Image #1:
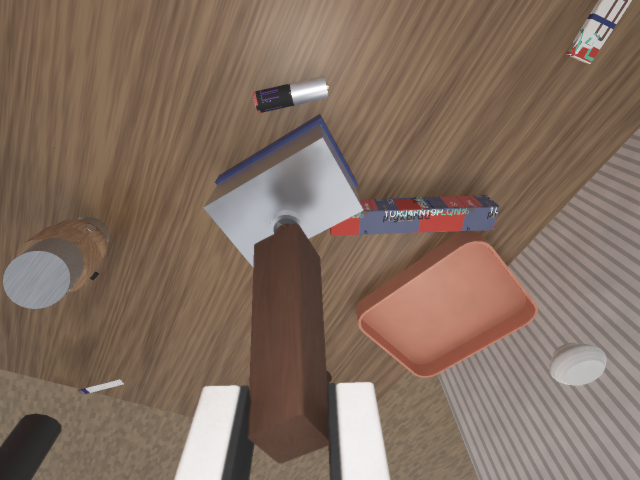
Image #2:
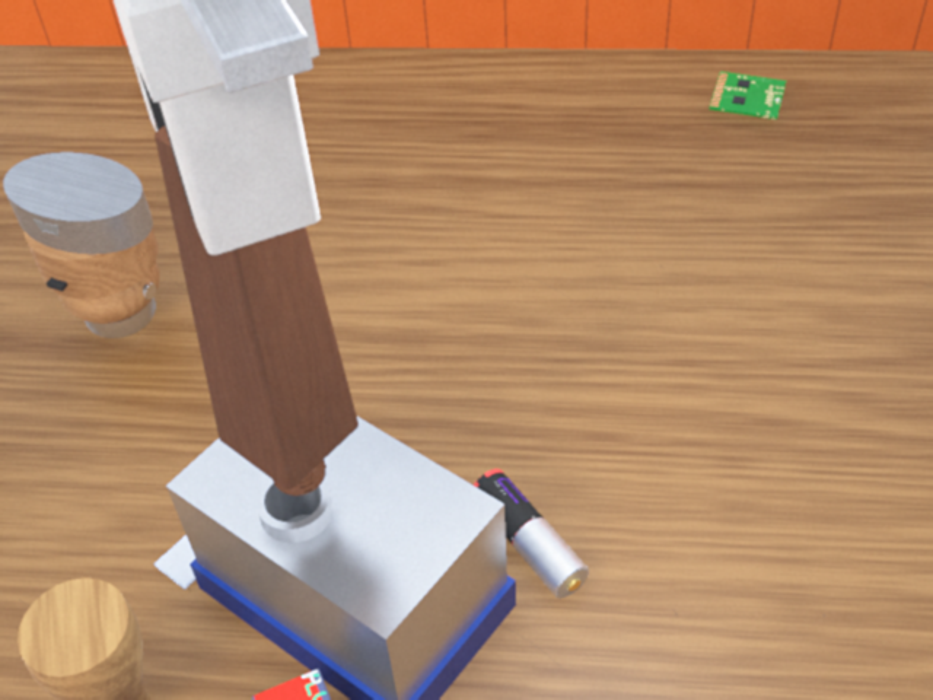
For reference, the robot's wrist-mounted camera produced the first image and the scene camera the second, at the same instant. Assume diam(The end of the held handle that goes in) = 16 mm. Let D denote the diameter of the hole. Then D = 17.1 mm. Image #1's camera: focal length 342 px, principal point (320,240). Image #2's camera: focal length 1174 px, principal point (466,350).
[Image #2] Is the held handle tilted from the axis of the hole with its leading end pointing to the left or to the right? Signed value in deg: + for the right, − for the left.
-0.5
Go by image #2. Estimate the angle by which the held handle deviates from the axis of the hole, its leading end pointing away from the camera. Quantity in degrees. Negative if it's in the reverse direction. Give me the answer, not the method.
+2.9
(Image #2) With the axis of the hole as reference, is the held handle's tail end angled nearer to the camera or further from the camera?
nearer
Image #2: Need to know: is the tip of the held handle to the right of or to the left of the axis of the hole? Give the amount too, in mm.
right, 3.6 mm
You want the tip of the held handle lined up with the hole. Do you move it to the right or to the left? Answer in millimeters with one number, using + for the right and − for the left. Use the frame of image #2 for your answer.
-3.6
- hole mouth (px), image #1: (286,230)
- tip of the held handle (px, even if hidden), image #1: (287,234)
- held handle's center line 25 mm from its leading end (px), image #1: (287,256)
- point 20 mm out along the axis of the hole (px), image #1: (285,246)
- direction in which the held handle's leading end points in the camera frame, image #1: [-0.09, -0.50, 0.86]
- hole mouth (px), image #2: (292,498)
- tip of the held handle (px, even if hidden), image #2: (299,473)
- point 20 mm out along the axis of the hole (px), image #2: (281,457)
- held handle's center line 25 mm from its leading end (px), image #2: (287,422)
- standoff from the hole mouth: 11.7 mm
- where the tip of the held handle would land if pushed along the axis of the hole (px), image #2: (305,497)
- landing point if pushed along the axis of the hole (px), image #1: (288,225)
